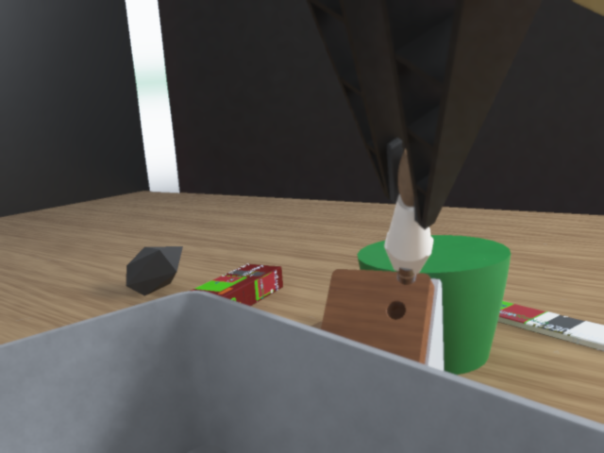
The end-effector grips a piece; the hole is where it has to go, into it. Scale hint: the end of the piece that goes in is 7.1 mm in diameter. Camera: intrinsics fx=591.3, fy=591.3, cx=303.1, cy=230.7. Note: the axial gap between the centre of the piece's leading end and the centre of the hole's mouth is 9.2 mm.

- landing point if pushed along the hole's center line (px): (411, 286)
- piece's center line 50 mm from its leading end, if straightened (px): (367, 216)
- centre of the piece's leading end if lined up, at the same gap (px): (389, 302)
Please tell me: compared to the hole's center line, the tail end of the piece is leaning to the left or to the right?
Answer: right
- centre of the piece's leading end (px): (406, 277)
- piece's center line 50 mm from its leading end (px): (412, 189)
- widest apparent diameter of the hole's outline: 19 px
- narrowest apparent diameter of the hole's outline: 18 px
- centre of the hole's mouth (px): (396, 310)
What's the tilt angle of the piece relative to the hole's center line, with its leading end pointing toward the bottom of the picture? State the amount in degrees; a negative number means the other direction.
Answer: +9
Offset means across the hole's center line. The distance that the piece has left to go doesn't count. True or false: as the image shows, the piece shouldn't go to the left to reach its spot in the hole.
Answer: False
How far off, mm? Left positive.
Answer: -7 mm
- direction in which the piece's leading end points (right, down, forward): [0.10, 0.60, 0.79]
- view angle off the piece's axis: 33°
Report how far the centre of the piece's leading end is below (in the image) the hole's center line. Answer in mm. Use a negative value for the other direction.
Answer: -9
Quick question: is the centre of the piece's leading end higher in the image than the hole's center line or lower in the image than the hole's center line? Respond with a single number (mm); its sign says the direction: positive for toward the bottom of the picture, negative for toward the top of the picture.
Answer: -9
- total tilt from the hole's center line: 19°
